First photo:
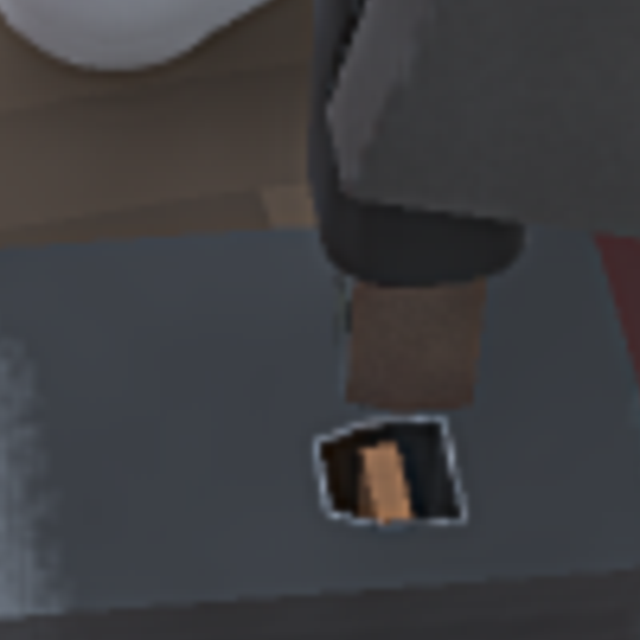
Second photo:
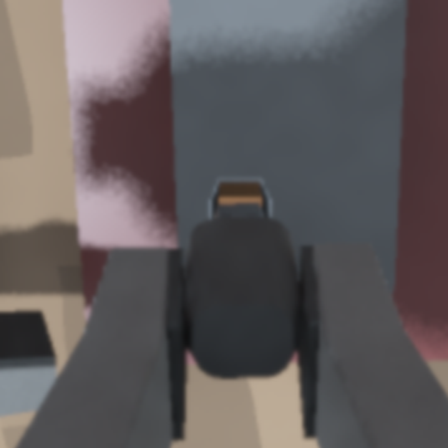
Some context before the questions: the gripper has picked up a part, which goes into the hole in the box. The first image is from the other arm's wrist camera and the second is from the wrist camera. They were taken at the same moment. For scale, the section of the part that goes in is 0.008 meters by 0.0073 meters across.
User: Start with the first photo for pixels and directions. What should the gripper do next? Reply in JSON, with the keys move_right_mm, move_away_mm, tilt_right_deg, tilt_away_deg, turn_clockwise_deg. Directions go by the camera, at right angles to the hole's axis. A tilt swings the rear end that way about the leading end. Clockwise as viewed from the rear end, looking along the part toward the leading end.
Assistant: {"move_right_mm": -0.2, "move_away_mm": 0.2, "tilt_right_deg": 0, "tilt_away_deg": 0, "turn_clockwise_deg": 0}
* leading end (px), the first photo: (400, 367)
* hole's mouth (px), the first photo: (387, 473)
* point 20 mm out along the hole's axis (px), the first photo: (409, 220)
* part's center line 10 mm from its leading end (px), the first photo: (411, 236)
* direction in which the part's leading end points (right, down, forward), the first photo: [0.01, 0.60, 0.80]
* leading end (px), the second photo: (239, 227)
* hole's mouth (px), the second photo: (240, 206)
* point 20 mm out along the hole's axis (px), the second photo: (241, 252)
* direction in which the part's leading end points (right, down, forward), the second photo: [0.01, -0.40, 0.92]
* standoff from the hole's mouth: 9.0 mm
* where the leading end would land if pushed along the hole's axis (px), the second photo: (238, 207)
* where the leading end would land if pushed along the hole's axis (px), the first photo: (390, 475)
